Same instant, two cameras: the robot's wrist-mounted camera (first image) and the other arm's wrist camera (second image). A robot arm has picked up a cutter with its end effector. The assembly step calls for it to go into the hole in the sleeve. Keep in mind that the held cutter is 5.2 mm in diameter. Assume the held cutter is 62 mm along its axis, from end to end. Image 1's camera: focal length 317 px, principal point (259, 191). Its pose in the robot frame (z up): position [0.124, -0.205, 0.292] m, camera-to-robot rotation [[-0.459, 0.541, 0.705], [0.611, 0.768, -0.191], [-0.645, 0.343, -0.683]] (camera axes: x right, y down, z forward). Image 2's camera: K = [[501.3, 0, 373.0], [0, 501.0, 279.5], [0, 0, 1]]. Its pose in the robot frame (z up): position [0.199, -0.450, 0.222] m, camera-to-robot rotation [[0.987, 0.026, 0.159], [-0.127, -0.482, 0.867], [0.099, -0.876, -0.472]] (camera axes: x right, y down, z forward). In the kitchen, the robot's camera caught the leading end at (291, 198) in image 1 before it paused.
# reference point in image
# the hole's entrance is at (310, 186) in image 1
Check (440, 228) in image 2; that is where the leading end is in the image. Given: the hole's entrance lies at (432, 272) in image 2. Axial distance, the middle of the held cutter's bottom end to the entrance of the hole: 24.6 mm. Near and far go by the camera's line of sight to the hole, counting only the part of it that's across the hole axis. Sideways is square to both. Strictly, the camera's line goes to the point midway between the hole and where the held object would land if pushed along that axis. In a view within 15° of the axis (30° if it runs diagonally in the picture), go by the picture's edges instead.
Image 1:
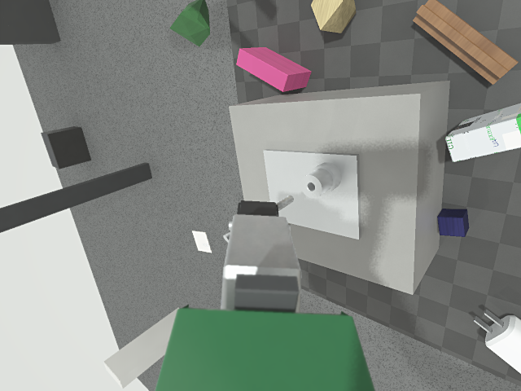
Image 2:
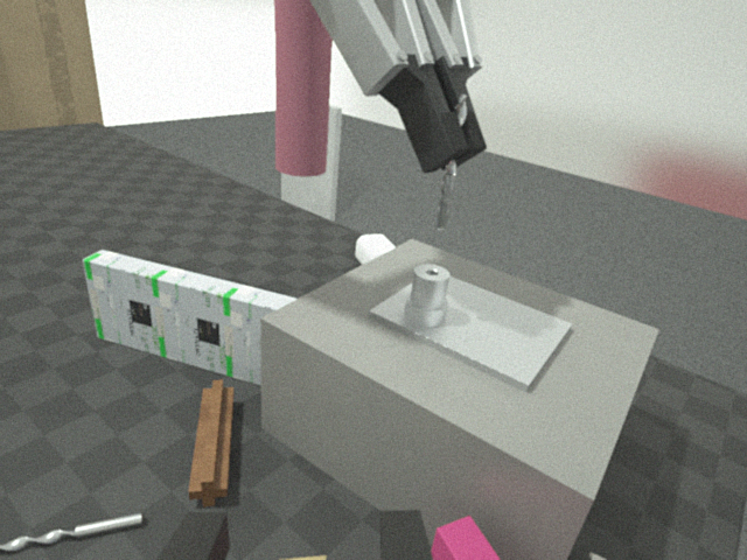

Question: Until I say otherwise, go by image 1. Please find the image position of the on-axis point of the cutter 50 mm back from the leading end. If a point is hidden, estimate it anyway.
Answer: (241, 229)

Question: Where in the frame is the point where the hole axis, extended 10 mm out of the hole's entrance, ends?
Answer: (303, 191)

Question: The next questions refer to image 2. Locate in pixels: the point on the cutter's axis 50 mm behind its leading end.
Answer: (458, 123)

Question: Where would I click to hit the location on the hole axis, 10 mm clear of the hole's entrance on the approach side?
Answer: (435, 254)

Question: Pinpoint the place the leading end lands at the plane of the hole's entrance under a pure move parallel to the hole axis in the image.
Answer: (432, 272)

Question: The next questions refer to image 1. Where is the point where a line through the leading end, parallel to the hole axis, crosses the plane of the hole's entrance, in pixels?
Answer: (310, 186)

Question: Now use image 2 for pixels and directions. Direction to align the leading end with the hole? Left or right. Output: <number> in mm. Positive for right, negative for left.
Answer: -0.2

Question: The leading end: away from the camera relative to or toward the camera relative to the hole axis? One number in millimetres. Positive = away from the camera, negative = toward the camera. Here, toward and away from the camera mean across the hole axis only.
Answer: -0.3
